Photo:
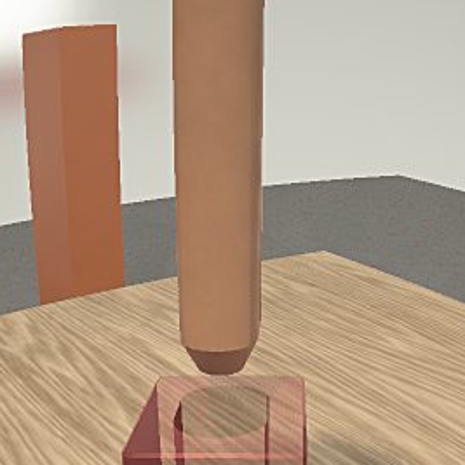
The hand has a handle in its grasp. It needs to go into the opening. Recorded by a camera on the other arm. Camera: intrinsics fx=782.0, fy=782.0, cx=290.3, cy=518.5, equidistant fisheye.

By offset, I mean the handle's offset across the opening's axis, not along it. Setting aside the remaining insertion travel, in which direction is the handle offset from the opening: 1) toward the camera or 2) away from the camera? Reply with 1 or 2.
2

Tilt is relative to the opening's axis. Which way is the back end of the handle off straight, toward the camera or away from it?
Toward the camera, by 5°.

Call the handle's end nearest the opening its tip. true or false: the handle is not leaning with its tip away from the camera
false
